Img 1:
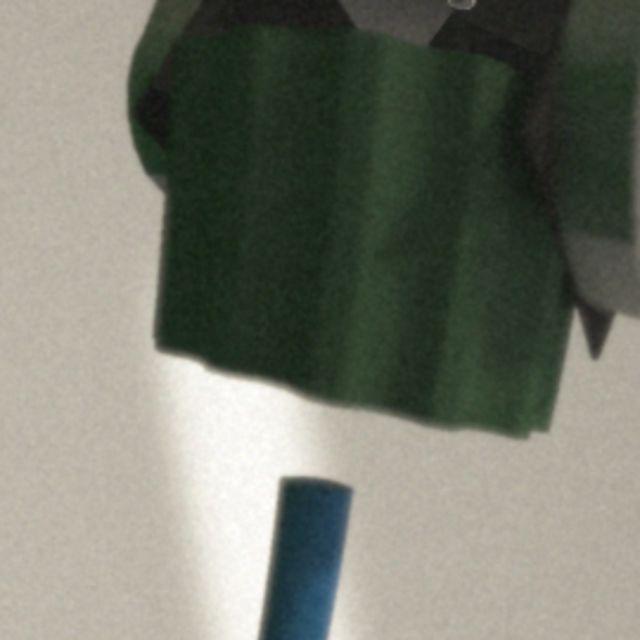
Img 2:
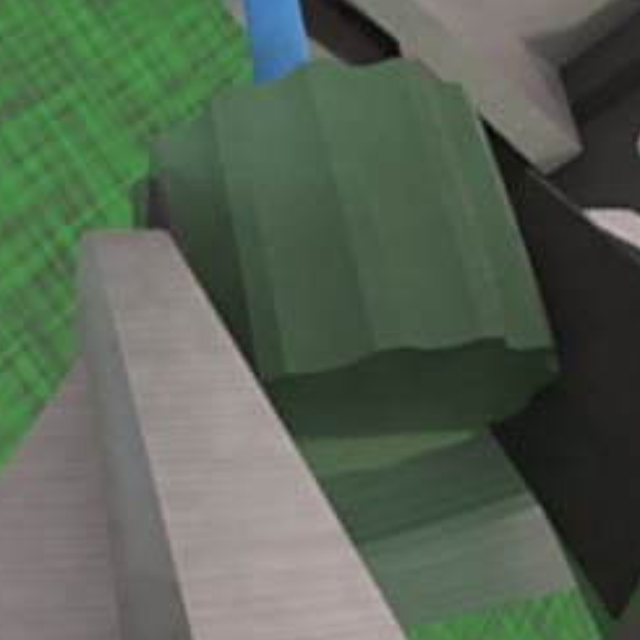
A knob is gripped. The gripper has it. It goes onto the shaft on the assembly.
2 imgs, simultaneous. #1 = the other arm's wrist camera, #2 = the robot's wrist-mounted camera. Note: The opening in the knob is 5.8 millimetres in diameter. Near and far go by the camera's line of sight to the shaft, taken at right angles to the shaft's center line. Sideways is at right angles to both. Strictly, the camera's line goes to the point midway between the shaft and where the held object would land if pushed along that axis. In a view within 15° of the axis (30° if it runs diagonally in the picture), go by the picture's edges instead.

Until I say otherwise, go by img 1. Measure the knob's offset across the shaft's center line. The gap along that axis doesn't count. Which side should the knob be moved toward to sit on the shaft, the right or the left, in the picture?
left

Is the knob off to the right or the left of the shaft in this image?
The right

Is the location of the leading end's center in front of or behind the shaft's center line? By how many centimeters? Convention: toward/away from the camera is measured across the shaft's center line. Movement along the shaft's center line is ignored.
0.3 cm behind

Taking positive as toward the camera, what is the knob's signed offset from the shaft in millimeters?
-3 mm

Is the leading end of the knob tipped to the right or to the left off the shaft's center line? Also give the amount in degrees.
4 deg left

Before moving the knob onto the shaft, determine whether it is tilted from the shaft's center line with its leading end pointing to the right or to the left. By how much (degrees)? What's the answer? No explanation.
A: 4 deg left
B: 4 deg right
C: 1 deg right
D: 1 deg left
A

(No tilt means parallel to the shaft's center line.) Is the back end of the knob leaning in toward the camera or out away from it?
toward

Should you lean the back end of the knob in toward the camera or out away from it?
away
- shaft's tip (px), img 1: [315, 483]
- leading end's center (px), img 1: [351, 373]
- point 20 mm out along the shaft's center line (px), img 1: [339, 202]
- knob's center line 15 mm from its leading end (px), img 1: [379, 169]
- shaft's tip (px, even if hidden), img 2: [289, 121]
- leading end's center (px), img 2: [308, 174]
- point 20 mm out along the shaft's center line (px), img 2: [314, 324]
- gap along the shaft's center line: 0.8 cm
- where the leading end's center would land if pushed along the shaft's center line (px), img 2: [297, 98]
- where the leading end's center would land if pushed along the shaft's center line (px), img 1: [339, 481]
